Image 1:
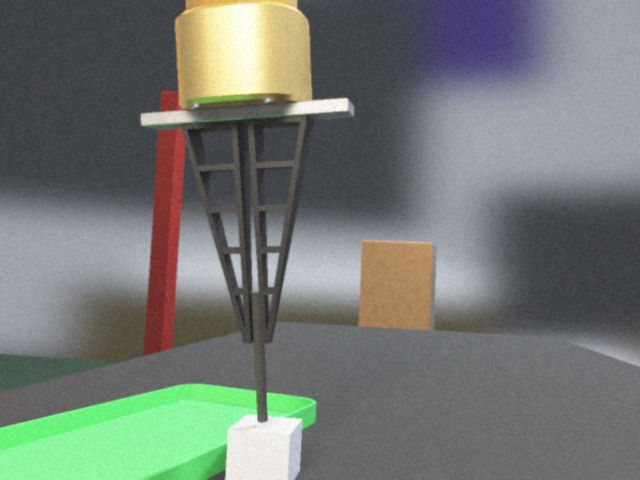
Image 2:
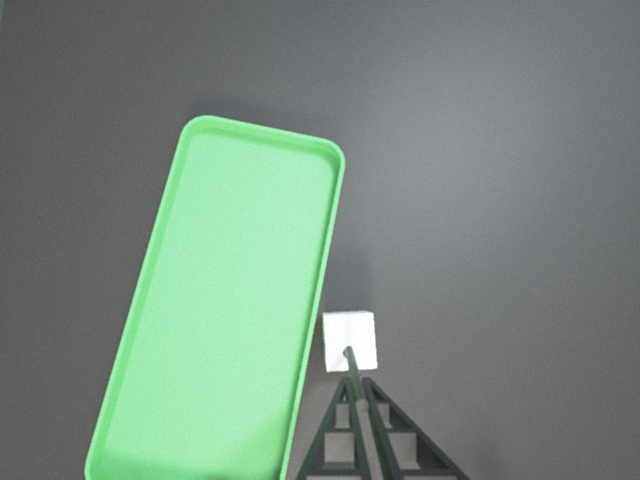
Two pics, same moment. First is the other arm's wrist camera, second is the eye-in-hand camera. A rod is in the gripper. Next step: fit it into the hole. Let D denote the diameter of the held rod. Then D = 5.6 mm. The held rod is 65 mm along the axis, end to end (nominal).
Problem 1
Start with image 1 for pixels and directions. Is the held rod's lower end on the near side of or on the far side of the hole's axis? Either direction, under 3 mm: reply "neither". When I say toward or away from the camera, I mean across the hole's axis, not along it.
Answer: neither
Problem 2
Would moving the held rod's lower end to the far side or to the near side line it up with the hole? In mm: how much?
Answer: 2.0 mm to the near side
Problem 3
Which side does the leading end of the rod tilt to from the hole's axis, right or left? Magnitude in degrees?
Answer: 5° right
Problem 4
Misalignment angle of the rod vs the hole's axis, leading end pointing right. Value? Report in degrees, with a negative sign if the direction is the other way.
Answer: 5
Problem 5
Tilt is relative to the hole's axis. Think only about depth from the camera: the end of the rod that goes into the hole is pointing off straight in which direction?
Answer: Away from the camera
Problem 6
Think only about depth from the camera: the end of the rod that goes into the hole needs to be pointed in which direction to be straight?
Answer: Toward the camera
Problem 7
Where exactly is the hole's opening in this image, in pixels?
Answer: [259, 426]
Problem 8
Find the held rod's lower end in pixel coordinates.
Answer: [262, 420]
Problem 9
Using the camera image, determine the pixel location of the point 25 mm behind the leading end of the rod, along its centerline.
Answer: [260, 372]
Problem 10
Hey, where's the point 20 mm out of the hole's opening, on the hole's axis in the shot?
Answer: [261, 386]
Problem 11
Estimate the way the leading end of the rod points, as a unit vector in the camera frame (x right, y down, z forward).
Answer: [0.04, 1.00, 0.07]
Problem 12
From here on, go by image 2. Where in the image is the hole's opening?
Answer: [347, 352]
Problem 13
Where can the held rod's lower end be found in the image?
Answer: [349, 349]
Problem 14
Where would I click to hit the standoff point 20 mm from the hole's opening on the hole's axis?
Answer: [352, 359]
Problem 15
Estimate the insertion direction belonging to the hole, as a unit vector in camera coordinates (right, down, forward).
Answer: [-0.05, 0.16, 0.99]
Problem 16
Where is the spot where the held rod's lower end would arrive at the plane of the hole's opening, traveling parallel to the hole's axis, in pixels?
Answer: [348, 349]
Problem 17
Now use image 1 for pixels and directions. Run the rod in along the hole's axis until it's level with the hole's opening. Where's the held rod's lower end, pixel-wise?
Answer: [262, 425]
